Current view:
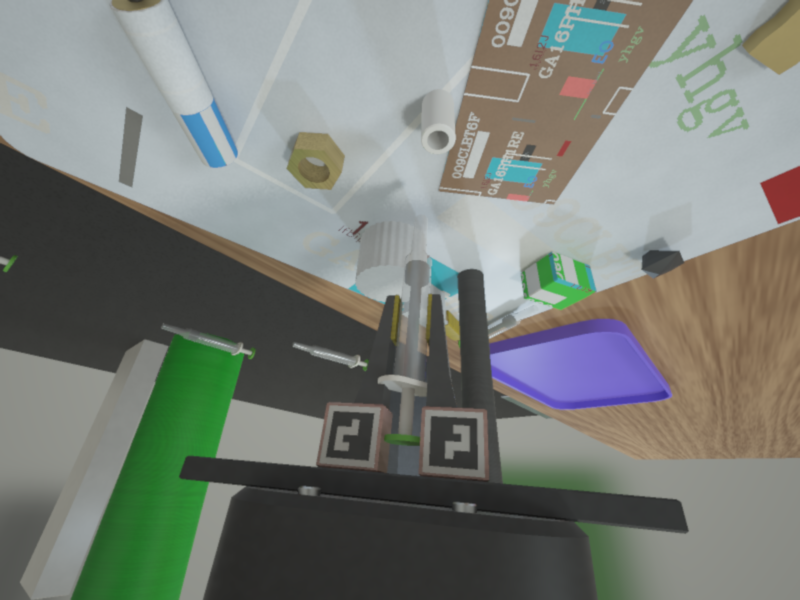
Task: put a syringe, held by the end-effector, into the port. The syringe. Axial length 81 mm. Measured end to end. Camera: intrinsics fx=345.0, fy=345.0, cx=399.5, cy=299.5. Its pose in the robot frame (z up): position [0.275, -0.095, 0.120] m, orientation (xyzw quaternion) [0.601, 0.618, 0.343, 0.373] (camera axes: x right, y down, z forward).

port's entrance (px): (438, 140)
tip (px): (421, 218)
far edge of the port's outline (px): (437, 149)
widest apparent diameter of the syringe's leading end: 12 px
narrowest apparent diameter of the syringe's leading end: 8 px
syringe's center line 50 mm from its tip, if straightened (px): (418, 337)
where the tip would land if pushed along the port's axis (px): (421, 204)
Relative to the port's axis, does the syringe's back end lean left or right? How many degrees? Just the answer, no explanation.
left, 2 degrees
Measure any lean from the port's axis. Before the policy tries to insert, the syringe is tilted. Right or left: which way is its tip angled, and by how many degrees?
Right, 2 degrees
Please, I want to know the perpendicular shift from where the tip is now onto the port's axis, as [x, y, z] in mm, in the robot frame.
[-28.8, 3.8, 0.0]
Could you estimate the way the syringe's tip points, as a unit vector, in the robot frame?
[-0.01, 0.04, -1.00]
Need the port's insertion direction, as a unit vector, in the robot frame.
[0.00, 0.00, -1.00]
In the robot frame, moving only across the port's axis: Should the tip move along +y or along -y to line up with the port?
+y
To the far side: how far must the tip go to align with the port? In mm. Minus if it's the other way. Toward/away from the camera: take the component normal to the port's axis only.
-28.5
